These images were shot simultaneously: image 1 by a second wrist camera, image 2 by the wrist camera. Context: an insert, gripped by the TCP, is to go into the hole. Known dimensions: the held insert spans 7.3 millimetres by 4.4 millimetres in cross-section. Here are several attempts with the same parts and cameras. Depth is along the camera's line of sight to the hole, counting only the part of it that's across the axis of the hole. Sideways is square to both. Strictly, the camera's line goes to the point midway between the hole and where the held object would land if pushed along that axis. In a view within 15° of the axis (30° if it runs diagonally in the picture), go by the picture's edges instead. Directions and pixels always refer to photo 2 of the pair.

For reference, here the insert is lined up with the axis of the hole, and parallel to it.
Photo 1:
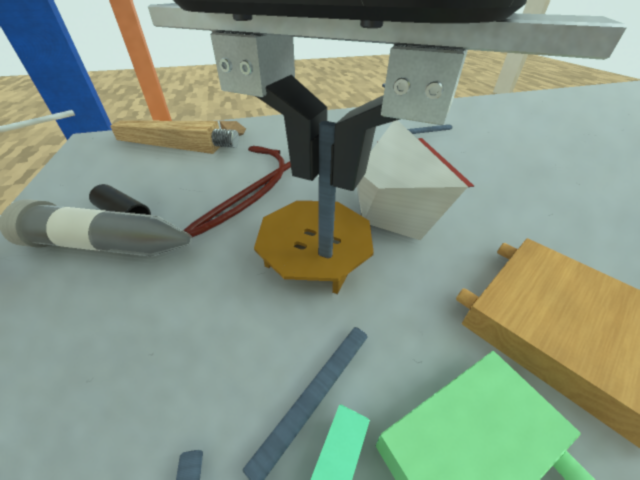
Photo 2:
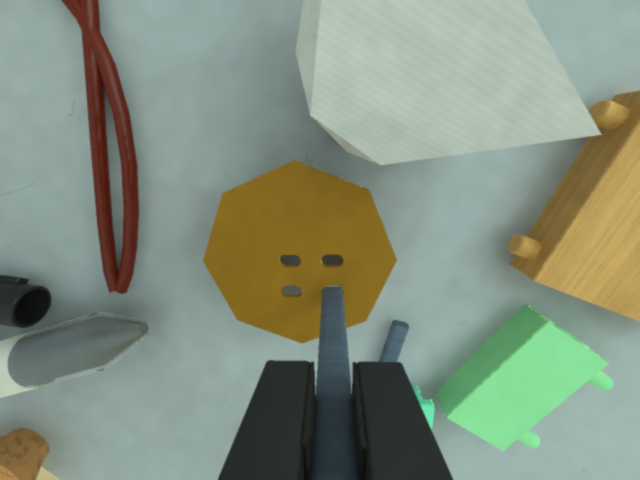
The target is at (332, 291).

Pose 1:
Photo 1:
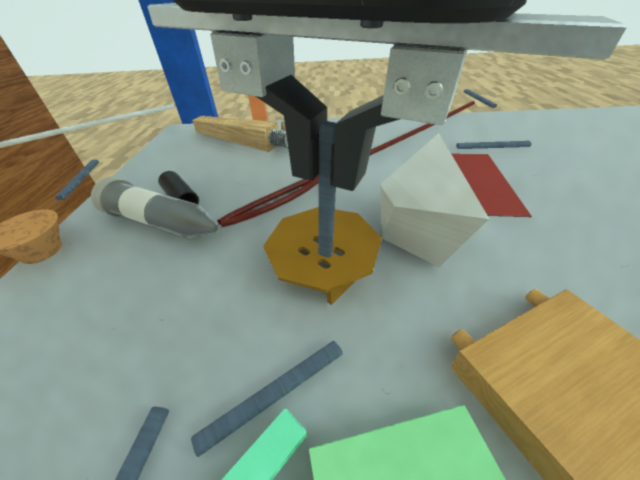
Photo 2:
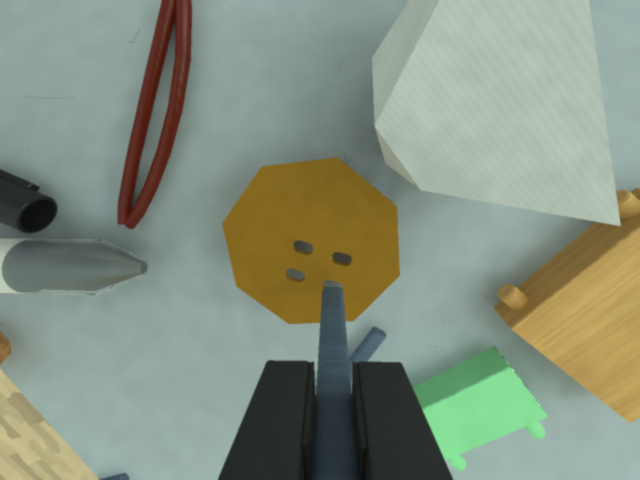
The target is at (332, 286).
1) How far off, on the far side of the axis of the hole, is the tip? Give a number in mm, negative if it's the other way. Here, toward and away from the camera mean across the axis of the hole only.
-1
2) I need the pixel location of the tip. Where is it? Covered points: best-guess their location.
(332, 291)
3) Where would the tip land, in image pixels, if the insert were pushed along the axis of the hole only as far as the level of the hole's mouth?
(333, 283)
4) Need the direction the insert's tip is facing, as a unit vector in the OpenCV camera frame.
[0.05, -0.28, 0.96]

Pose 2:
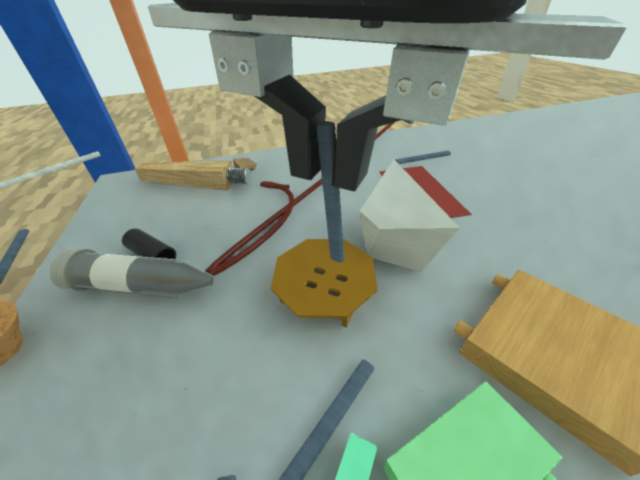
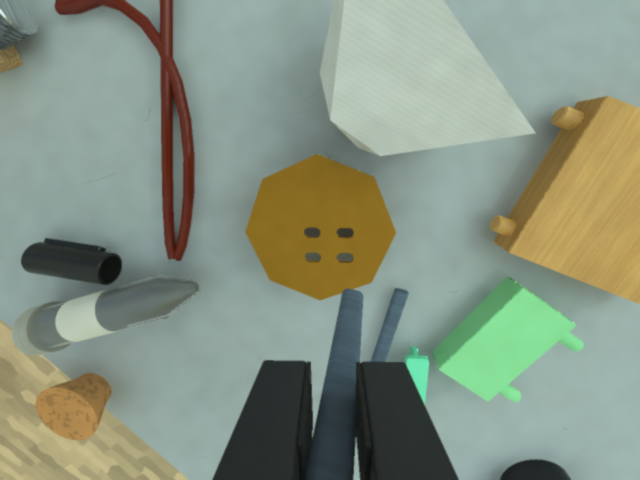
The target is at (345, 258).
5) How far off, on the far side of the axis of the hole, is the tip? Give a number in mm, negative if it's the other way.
2
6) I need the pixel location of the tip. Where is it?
(352, 294)
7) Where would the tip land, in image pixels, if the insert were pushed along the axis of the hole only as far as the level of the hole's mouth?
(351, 262)
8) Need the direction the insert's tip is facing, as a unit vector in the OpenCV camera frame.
[0.18, -0.26, 0.95]

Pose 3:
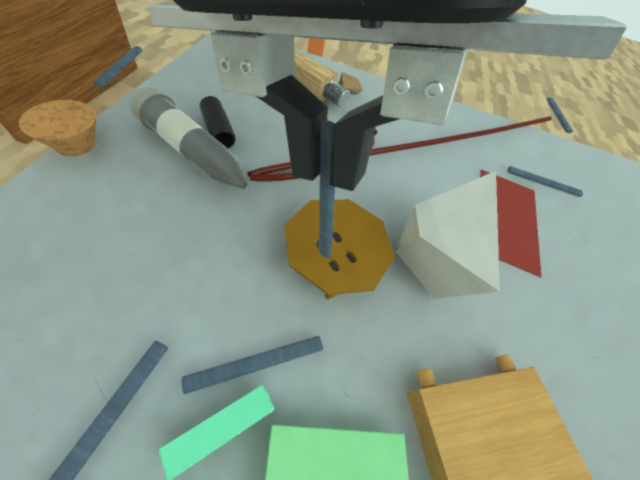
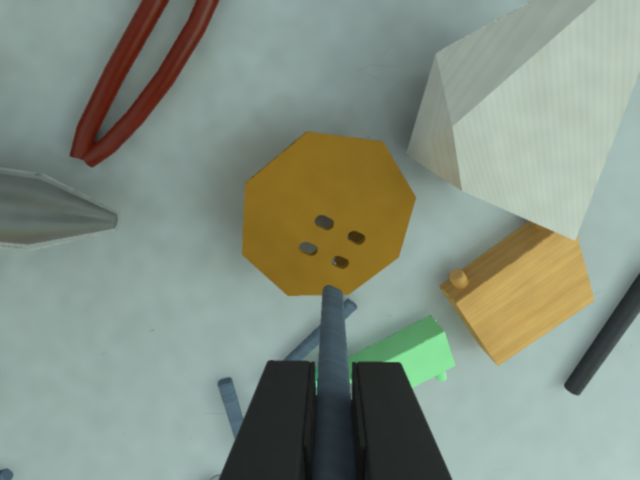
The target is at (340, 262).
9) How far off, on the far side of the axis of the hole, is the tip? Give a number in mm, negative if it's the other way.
1
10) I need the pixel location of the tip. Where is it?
(332, 291)
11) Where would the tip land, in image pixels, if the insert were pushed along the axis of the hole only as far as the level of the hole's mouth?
(324, 272)
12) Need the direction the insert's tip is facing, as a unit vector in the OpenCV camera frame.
[0.05, -0.28, 0.96]

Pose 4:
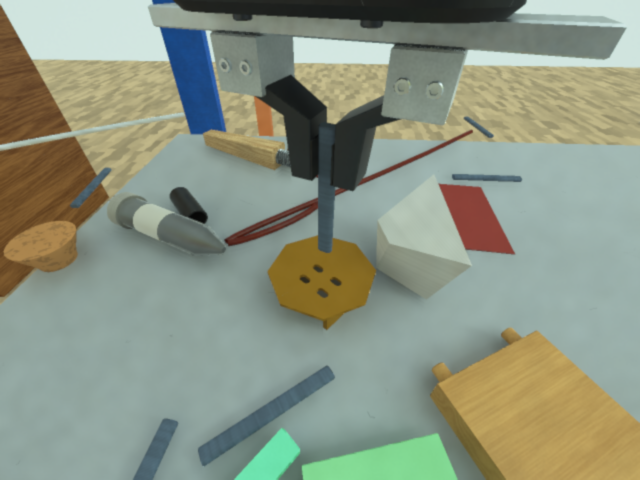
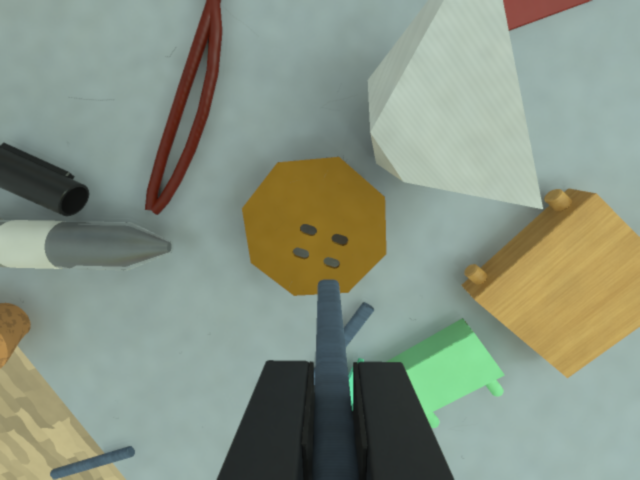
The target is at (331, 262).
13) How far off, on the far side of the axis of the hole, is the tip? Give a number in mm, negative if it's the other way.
-4
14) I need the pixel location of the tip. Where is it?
(328, 284)
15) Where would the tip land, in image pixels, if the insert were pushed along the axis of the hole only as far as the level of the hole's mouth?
(328, 253)
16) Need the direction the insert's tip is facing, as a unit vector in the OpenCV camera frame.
[0.02, -0.34, 0.94]
